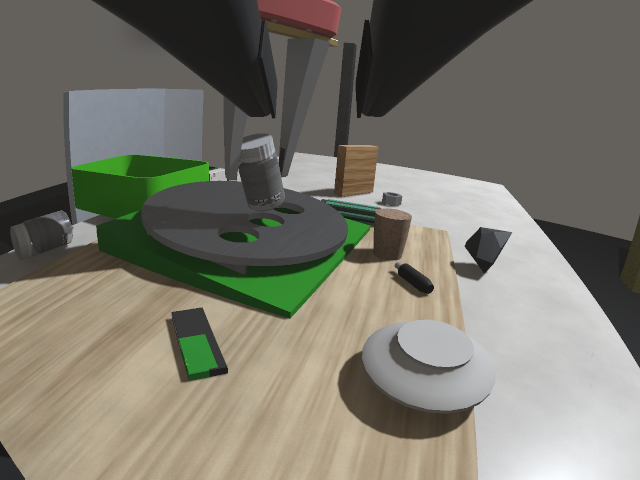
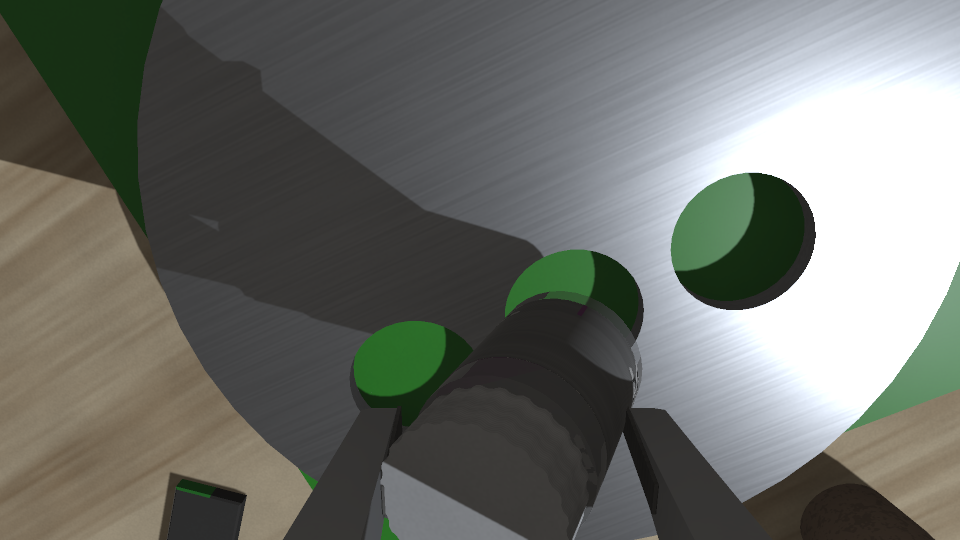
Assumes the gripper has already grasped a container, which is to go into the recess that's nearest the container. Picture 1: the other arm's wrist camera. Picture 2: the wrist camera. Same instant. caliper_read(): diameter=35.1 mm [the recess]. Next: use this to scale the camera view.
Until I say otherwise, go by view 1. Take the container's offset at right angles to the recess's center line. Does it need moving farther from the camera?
Yes.
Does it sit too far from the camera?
No.
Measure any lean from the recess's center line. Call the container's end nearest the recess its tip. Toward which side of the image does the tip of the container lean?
Right
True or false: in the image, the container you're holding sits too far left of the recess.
True
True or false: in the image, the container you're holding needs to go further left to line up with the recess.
False
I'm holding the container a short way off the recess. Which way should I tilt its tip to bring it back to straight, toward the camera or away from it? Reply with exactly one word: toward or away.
toward
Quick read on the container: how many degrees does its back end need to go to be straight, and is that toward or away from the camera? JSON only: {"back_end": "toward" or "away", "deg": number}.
{"back_end": "away", "deg": 13}
